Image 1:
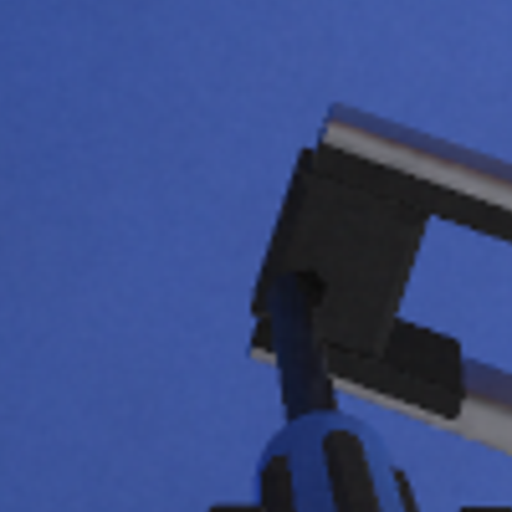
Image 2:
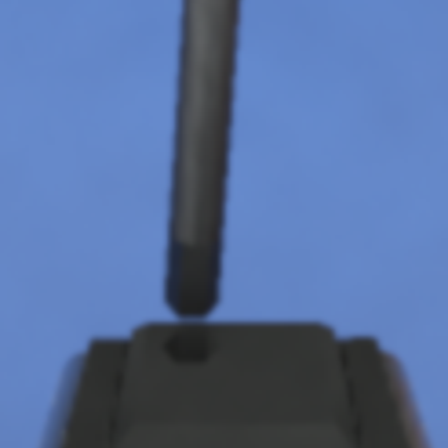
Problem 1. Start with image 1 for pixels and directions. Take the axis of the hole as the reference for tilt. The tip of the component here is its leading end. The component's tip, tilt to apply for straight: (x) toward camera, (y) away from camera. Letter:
x
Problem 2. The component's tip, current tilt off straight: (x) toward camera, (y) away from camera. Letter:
y
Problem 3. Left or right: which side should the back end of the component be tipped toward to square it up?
Left
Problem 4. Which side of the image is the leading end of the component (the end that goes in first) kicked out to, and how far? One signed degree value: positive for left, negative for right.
6°
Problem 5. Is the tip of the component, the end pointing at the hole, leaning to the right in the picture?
No
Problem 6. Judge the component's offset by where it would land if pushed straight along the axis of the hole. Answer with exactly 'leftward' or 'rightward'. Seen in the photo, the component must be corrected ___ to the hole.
rightward
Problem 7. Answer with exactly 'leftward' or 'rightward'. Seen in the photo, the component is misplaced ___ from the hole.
leftward
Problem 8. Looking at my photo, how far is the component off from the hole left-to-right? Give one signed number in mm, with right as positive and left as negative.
-3 mm
